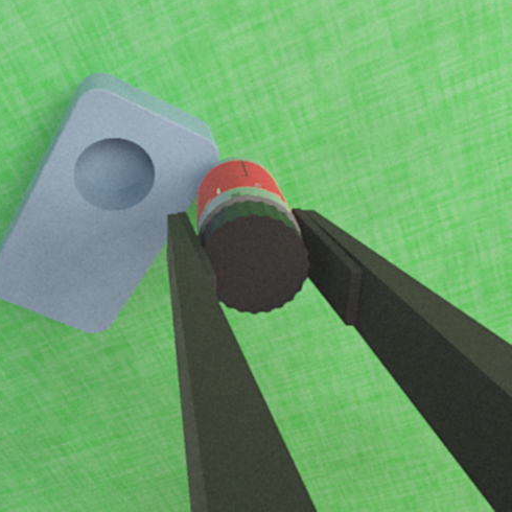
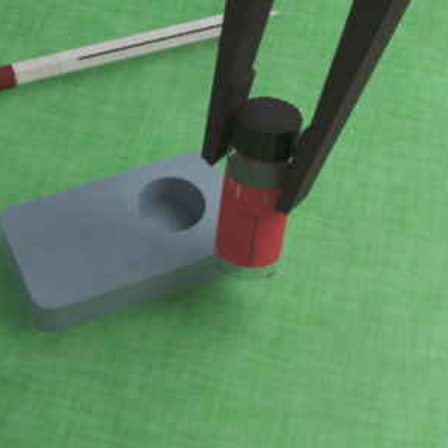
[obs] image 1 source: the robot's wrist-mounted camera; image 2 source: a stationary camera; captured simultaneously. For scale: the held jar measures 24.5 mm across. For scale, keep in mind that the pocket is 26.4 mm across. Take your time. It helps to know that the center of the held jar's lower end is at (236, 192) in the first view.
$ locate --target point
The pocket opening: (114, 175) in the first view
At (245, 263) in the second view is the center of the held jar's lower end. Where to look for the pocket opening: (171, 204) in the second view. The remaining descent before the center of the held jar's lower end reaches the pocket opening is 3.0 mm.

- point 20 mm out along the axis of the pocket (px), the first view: (114, 206)
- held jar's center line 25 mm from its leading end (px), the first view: (241, 214)
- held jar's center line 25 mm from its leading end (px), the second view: (254, 209)
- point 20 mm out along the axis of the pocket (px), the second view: (174, 171)
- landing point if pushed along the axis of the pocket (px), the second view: (244, 268)
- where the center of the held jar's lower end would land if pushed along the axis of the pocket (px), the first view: (234, 188)
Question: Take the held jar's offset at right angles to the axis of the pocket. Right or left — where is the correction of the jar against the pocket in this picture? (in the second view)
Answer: Left
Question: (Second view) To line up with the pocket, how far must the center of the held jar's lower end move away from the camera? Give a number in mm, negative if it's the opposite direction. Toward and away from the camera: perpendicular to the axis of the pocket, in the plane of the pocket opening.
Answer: 25.5
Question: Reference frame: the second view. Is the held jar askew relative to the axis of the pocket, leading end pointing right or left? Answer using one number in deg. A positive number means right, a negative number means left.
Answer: -1
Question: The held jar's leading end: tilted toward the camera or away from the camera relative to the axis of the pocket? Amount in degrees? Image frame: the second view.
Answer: toward, 16°
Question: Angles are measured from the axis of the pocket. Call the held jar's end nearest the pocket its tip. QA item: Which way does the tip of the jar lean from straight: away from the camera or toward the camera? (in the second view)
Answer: The tip leans 16° toward the camera.
